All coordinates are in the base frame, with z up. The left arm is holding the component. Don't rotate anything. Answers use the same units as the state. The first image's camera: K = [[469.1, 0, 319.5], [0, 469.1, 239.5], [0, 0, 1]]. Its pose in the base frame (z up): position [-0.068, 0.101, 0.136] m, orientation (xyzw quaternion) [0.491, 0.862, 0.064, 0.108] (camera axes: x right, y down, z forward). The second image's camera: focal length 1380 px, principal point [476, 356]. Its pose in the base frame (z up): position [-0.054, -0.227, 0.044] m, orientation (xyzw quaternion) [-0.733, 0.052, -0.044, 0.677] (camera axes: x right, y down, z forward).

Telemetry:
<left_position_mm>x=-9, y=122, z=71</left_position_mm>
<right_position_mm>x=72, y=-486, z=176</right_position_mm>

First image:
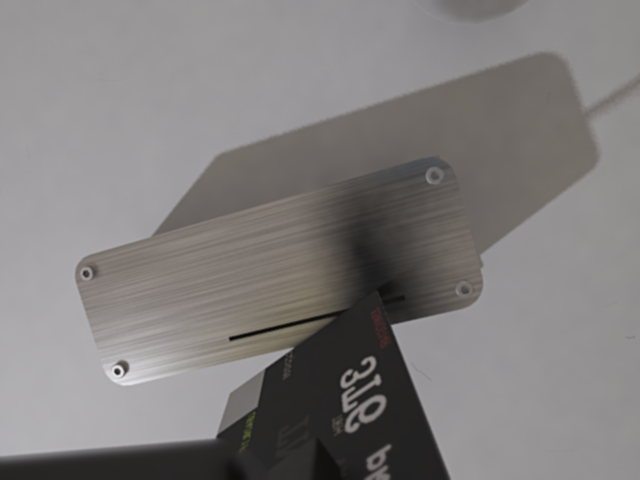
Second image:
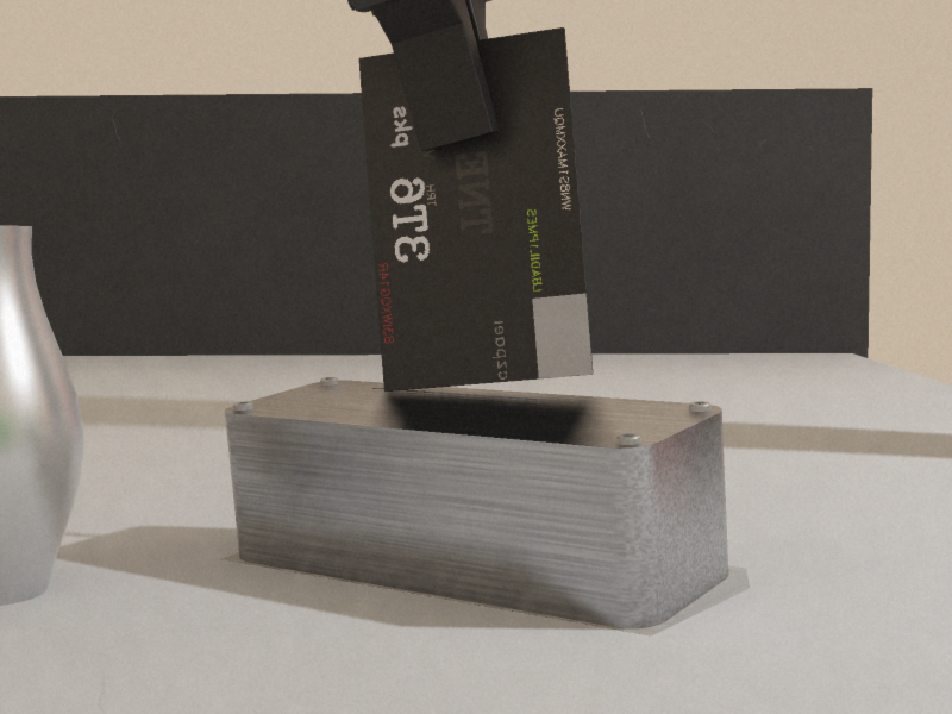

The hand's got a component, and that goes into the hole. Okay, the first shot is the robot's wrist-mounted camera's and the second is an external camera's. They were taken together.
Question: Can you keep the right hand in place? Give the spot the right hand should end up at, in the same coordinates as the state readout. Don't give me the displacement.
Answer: x=72, y=-486, z=176
